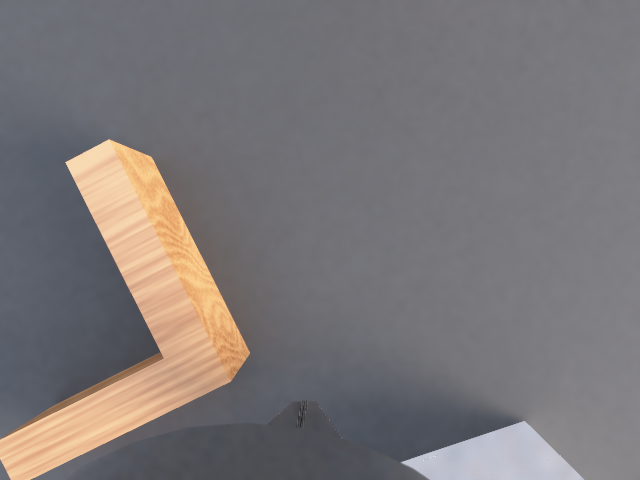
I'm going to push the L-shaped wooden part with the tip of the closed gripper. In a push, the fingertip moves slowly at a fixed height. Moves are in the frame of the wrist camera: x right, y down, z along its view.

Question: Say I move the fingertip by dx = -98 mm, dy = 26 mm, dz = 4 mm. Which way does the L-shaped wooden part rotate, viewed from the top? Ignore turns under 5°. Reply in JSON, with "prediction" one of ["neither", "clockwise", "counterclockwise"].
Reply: {"prediction": "neither"}

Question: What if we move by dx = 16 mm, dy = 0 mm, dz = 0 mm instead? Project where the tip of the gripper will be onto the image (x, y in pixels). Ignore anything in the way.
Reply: (353, 406)
